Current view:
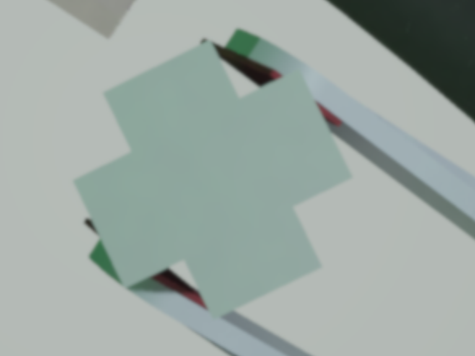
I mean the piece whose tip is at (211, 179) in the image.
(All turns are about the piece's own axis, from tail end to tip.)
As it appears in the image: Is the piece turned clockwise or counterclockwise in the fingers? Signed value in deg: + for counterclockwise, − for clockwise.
-31
